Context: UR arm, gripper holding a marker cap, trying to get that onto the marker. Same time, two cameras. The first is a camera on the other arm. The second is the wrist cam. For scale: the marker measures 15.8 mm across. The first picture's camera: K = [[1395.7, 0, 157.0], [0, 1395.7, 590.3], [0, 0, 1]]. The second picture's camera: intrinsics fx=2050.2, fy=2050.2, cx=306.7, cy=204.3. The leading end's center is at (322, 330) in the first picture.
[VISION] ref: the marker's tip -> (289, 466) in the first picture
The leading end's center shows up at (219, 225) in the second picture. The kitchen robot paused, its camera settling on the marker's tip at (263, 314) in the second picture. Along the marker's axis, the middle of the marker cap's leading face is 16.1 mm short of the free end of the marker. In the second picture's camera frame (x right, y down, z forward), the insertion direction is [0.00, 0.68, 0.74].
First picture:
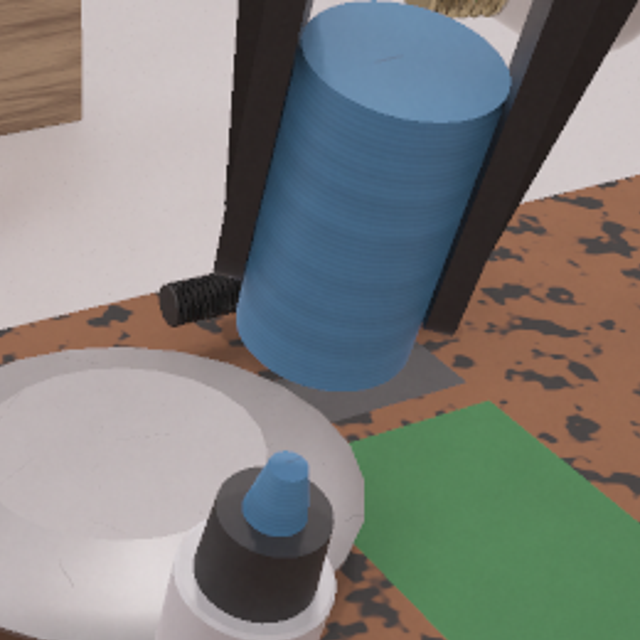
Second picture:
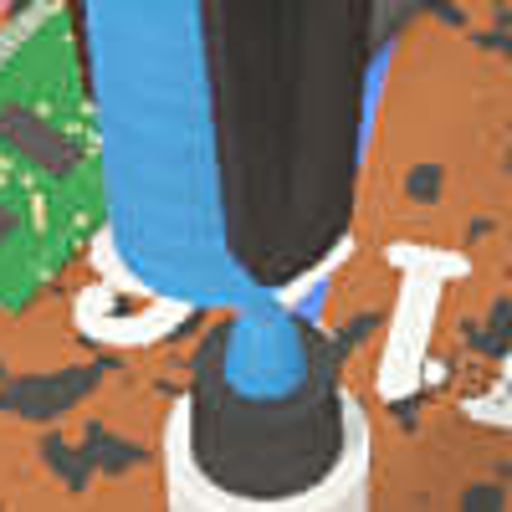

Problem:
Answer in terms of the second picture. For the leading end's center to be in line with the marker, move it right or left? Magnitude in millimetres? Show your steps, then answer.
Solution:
Leading end at (219, 225), marker at (263, 314)
Gap along the axis ≈ 16.1 mm
Pushed straight on, it lands at (225, 341)
Its miss has a component of 39.6 px left
Scale that way ≈ 10.73 px/mm
Offset = 39.6 / 10.73 = 3.7 mm
Answer: 3.7 mm right
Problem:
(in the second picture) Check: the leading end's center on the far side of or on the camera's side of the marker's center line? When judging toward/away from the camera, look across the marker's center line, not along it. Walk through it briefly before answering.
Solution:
The second picture: leading end at (219, 225), marker at (263, 314)
The first picture: leading end at (322, 330), marker at (289, 466)
Let g be the gap along the axis, d the offset away from the second picture's camera, and s the offset to the right in the second picture
s ≈ -3.7 mm
In the second picture it looks 7.8 mm out along the axis: 0.64 g + 0.77 d + 0.01 s = 7.8
In the first picture it looks 14.8 mm out along the axis: 0.71 g - 0.36 d - 0.61 s = 14.8
Solving: g = 16.1 mm, d = -3.2 mm
Answer: Camera's side
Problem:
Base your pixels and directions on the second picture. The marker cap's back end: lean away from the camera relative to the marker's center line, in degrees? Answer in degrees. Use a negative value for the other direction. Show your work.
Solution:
If it were straight, the marker cap would be seen about 42° from end-on
It's seen about 42° from end-on
Its back end leans 42 - 42 = 0°
Answer: 0
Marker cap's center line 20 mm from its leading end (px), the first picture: (371, 172)
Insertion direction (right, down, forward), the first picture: [-0.14, 0.61, 0.78]
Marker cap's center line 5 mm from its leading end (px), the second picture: (217, 186)
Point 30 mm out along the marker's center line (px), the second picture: (258, 84)
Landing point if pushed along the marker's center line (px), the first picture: (290, 435)
